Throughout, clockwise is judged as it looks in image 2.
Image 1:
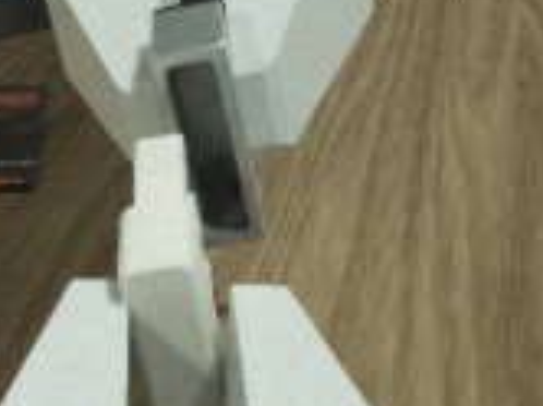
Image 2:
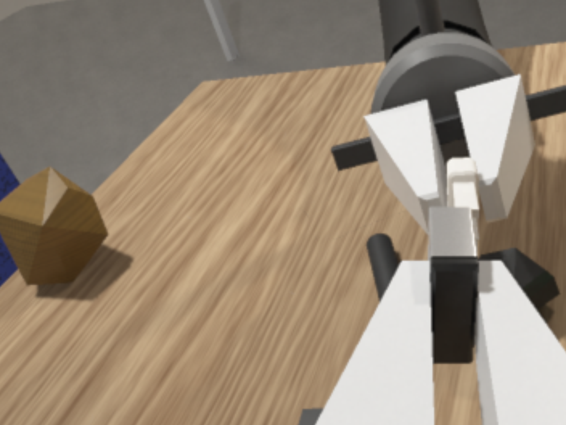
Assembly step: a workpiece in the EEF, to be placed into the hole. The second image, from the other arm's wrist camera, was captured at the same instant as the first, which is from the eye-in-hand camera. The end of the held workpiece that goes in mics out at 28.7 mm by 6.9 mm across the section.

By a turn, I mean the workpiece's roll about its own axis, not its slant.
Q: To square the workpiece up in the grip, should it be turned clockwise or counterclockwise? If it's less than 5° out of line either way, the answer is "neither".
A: Counterclockwise
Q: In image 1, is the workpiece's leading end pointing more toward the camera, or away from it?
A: Away
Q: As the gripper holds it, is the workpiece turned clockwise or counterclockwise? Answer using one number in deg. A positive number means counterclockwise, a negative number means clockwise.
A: -13
